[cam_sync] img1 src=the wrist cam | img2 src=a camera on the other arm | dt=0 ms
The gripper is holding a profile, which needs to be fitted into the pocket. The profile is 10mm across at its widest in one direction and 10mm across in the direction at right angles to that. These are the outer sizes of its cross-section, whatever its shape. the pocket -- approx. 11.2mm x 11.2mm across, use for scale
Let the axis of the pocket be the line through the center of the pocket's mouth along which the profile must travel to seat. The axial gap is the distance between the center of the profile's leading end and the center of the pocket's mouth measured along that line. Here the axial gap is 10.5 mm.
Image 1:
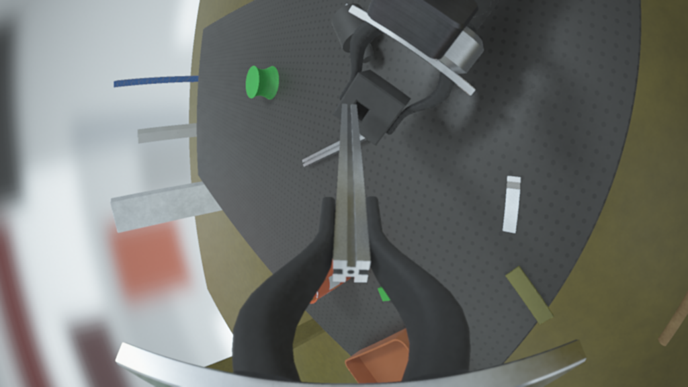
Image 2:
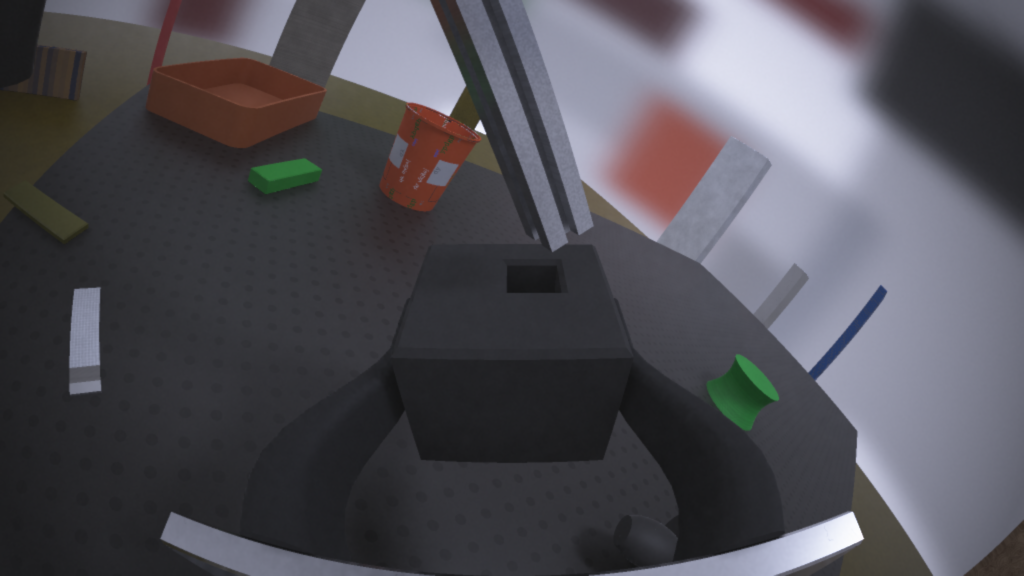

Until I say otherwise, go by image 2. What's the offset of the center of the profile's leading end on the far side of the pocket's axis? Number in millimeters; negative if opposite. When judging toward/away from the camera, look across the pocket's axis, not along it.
0.5

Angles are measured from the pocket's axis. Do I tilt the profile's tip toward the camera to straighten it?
Yes.

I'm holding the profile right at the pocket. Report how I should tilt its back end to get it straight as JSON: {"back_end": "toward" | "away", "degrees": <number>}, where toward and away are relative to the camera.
{"back_end": "away", "degrees": 7.4}
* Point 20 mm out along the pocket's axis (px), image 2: x=535, y=184
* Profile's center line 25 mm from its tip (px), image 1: x=349, y=123
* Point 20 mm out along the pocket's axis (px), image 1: x=350, y=117

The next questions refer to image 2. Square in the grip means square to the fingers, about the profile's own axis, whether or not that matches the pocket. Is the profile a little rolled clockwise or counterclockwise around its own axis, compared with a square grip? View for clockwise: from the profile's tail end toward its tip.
Clockwise
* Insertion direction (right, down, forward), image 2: [0.00, 0.83, 0.56]
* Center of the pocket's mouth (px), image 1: x=358, y=111
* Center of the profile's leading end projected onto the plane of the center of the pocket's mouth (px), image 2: x=555, y=274
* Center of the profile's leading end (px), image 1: x=348, y=110
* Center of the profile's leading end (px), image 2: x=558, y=230
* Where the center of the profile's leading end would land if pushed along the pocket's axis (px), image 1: x=353, y=107
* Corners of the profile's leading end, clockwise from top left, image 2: x=526, y=234, x=564, y=210, x=593, y=226, x=552, y=252
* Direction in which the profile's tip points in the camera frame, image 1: [0.01, -0.59, 0.81]
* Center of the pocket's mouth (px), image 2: x=533, y=274
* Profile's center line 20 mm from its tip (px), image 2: x=527, y=138

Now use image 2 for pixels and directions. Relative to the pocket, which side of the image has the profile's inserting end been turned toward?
Right

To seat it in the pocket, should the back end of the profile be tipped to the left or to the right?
right

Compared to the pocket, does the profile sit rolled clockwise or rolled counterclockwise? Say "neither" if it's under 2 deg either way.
Counterclockwise

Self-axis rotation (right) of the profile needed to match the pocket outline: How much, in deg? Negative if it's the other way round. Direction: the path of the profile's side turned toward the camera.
-28.0
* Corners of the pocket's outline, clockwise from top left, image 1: x=356, y=101, x=369, y=110, x=361, y=121, x=349, y=113

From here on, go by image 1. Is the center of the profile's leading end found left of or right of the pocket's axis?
Left

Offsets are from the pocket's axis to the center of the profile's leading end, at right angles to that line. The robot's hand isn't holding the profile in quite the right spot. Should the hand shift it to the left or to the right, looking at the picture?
It should shift it to the right.

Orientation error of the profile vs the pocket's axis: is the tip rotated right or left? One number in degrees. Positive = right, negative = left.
-19.2

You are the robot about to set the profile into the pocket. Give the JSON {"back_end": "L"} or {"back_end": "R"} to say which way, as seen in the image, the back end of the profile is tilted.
{"back_end": "R"}
